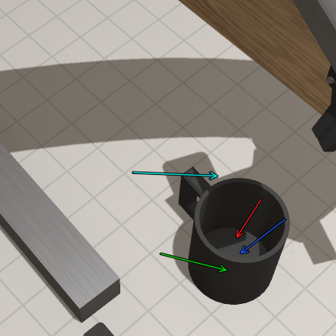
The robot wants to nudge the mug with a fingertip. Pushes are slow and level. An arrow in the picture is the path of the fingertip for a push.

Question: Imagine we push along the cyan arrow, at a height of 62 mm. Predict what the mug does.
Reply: It slides, and turns clockwise by about 35° (seen from above).
